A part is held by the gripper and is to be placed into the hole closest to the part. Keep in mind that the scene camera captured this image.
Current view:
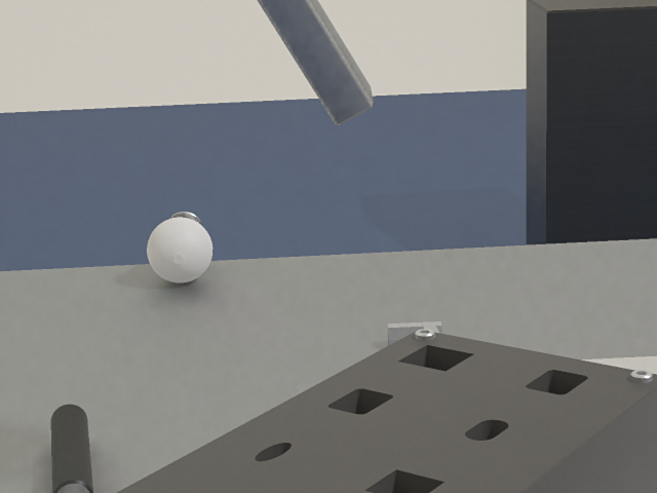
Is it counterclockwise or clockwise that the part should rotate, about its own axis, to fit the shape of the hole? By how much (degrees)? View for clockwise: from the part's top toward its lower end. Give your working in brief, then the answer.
Across its lower end, its midline runs from [338, 116] to [370, 98]
Matched to the hole, that would run from [340, 111] to [368, 103]
So it's rolled about 35° counterclockwise
Answer: Clockwise, 35°
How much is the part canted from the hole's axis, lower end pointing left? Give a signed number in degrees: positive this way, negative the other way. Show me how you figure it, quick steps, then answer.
Lower end at [354, 107]
20 mm back along its center line: [310, 36]
If it were straight, that would be at [351, 21]
The difference has a component of 41.6 px left
At about 4.36 px/mm, that's 41.6 / 4.36 = 9.5 mm
Its top leans asin(9.5 / 20) = 28° that way, so its lower end points right
Answer: -28
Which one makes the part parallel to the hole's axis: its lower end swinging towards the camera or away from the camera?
Towards
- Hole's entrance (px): [360, 401]
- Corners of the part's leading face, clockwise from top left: [337, 108], [369, 89], [372, 106], [339, 125]
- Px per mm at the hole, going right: 4.0
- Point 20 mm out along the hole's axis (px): [358, 324]
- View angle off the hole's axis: 68°
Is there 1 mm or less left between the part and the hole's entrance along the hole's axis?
No
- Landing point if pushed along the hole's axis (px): [363, 401]
